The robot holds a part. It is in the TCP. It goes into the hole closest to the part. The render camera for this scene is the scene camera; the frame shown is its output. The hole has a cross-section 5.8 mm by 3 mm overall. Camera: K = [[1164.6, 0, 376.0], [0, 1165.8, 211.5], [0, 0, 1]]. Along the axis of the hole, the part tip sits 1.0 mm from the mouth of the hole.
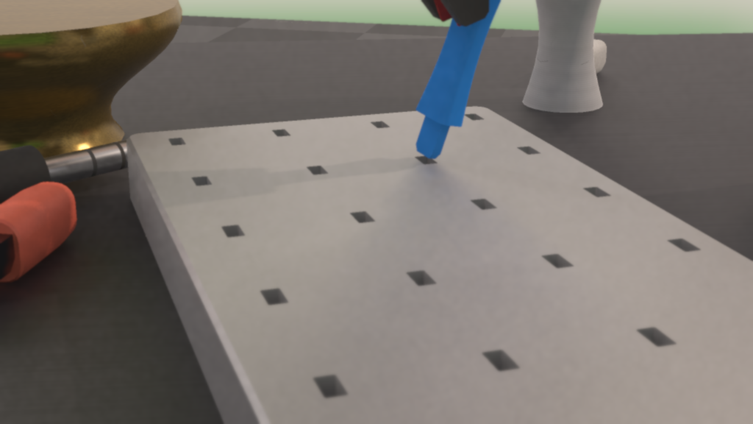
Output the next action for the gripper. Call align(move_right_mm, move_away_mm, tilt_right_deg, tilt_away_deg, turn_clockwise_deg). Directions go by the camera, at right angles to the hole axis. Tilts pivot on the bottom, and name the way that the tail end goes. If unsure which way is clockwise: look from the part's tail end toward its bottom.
align(0.0, 0.0, -17, -2, 22)
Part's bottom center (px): [426, 155]
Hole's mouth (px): [426, 159]
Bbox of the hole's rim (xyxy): [414, 155, 438, 164]
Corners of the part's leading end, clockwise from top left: [416, 151], [422, 151], [435, 158], [429, 158]
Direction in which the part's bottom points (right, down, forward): [-0.30, 0.91, 0.30]
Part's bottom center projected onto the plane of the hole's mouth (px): [425, 159]
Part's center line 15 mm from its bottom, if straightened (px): [427, 82]
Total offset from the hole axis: 0.0 mm
